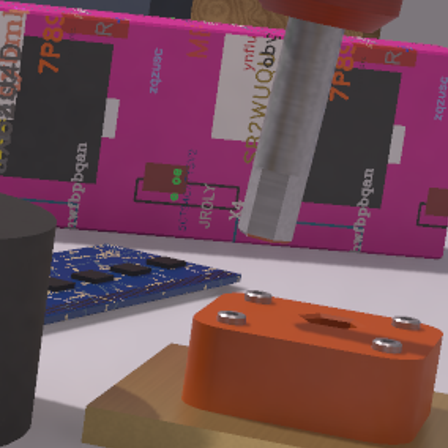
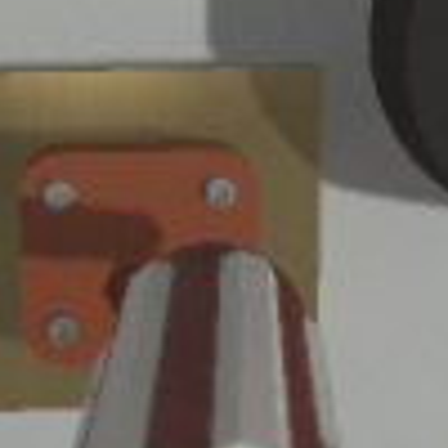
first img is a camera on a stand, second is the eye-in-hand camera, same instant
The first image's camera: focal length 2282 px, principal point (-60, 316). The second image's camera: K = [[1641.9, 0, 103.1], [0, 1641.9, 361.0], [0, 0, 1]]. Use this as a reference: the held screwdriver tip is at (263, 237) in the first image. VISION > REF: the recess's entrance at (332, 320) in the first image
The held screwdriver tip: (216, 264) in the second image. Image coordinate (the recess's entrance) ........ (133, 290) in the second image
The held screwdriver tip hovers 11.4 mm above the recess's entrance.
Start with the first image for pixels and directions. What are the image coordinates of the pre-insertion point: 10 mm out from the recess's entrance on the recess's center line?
(342, 253)
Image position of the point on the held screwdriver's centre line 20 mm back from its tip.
(297, 101)
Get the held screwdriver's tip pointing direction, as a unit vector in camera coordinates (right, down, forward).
[-0.21, 0.96, 0.21]
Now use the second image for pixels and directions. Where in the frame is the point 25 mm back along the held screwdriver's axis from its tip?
(213, 314)
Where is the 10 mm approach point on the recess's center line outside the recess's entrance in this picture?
(135, 307)
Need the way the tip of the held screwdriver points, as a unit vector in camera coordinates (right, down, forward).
[0.08, -0.29, 0.95]
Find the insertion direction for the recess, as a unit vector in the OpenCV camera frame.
[-0.01, -0.26, 0.97]
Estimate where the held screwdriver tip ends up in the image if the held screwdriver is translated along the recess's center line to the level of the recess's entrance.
(209, 248)
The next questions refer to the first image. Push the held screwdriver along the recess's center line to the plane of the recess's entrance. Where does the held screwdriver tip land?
(252, 314)
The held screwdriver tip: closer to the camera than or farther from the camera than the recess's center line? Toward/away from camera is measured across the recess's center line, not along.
Closer
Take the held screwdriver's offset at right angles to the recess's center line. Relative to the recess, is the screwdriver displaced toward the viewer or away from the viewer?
Toward the viewer
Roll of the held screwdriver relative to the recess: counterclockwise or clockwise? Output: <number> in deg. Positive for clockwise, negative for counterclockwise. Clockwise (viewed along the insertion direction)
0
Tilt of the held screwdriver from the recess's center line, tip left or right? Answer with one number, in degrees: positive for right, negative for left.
-5
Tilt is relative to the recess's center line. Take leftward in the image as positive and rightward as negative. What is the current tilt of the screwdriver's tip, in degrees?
5°
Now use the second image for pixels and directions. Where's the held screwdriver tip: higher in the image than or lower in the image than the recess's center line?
Higher
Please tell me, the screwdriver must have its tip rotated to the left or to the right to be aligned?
To the left.
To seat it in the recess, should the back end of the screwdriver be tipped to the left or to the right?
right
